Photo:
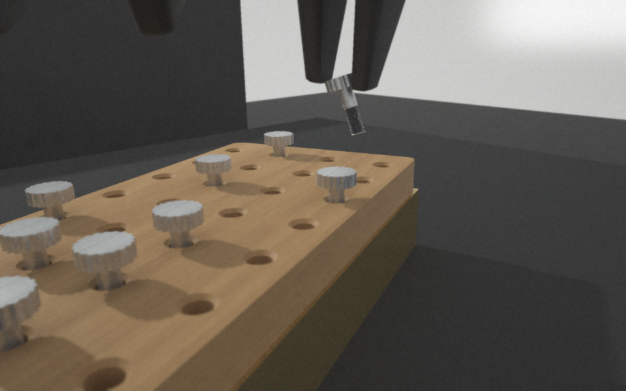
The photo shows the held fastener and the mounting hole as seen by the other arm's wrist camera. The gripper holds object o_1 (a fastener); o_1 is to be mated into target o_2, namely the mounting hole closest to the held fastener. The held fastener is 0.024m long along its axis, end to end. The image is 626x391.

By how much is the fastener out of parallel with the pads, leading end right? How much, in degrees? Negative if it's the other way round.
26
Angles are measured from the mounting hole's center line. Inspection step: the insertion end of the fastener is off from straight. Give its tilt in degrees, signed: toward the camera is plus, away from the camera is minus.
7°
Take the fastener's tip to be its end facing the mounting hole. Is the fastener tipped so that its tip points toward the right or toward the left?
Its tip points toward the right.
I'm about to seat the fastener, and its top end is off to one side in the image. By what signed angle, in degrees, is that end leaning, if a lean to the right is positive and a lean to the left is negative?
-17°
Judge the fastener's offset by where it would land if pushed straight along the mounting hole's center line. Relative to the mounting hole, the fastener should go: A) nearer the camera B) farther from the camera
A
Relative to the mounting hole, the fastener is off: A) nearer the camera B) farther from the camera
B
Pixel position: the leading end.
[358, 133]
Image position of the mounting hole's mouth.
[362, 179]
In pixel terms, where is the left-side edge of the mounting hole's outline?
[353, 179]
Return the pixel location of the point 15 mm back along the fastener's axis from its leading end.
[347, 97]
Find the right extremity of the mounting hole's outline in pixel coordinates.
[371, 180]
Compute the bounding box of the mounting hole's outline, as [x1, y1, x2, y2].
[353, 177, 371, 182]
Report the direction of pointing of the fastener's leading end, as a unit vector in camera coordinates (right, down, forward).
[0.30, 0.94, 0.15]
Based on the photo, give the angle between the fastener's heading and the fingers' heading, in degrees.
26
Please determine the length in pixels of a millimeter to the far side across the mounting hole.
0.7
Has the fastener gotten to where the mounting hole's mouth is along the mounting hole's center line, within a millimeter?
no
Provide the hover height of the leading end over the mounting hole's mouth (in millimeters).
18.4
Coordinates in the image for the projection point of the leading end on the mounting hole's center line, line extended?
[362, 135]
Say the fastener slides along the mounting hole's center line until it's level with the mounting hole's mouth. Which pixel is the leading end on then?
[358, 177]
